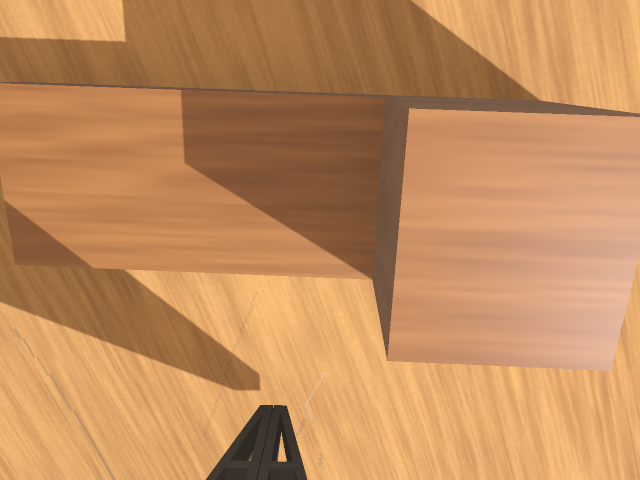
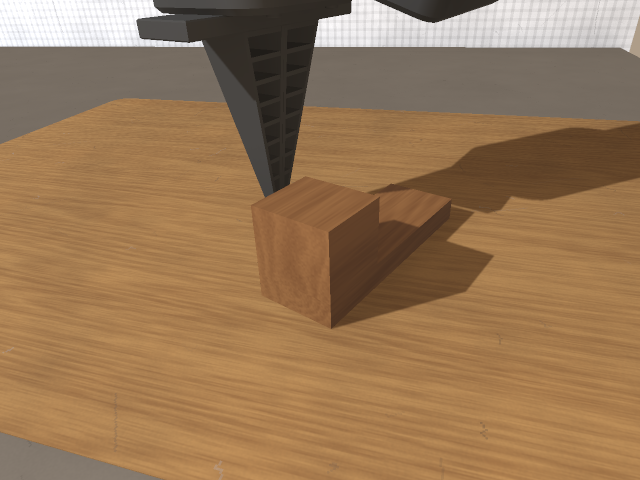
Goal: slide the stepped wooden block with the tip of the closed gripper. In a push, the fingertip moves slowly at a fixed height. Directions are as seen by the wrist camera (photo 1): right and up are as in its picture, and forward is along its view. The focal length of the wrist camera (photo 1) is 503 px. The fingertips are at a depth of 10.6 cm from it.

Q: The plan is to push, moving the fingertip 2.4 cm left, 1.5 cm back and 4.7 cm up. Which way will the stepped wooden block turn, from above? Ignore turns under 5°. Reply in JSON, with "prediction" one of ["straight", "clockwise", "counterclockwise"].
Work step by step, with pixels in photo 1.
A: The push goes from [273, 413] to [135, 180].
In photo 1, it goes mostly up.
The center of mass is at [358, 197]. Projected to the push's height, it's at [356, 187].
The push's line passes left of the center of mass.
Pushing up, left of the center of mass, turns it clockwise.
Answer: {"prediction": "clockwise"}

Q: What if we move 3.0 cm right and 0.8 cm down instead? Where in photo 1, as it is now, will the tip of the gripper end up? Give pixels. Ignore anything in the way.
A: [418, 453]

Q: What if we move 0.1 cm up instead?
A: [273, 407]

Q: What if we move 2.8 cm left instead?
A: [138, 413]
